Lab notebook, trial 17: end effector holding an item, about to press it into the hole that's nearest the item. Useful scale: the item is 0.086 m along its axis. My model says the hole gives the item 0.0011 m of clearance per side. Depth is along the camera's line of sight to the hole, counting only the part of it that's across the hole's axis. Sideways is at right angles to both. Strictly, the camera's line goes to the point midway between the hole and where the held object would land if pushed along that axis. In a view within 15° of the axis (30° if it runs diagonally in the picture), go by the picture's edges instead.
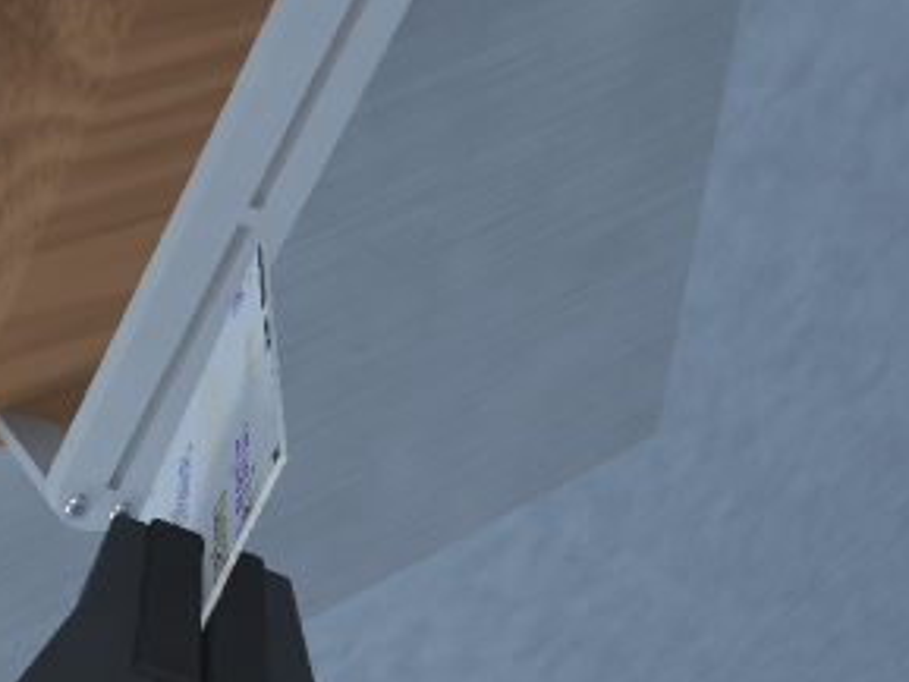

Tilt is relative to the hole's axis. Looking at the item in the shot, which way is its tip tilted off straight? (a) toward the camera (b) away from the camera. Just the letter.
b
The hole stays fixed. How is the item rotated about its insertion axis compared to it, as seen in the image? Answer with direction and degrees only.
counterclockwise 4 degrees
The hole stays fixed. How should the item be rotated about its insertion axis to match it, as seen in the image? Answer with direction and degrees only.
clockwise 4 degrees
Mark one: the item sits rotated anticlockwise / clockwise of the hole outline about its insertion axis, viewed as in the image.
anticlockwise
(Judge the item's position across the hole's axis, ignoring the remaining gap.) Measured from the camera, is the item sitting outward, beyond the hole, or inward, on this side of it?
Inward
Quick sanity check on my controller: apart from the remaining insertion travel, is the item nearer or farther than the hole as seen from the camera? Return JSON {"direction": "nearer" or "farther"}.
{"direction": "nearer"}
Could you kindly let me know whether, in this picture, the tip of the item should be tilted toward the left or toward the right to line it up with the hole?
The tip should be tilted toward the left.
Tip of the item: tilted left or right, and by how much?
Right by 15°
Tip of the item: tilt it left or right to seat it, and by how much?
Left by 15°
